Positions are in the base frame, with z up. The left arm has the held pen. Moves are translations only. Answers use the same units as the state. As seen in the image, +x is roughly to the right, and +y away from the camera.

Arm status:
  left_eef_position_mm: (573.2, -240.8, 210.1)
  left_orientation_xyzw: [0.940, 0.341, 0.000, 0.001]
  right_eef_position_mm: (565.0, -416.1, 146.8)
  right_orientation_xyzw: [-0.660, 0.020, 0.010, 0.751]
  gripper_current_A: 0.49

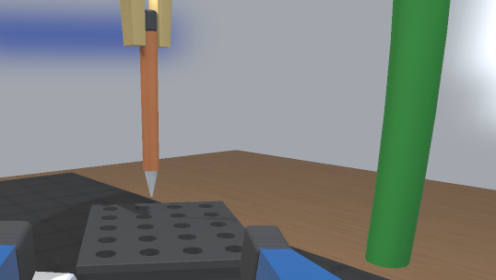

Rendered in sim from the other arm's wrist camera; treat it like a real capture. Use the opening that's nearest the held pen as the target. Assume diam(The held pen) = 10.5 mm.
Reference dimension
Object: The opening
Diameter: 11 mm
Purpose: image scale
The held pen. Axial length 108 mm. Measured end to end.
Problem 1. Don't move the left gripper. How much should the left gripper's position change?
(0.0, 0.0, 0.0)
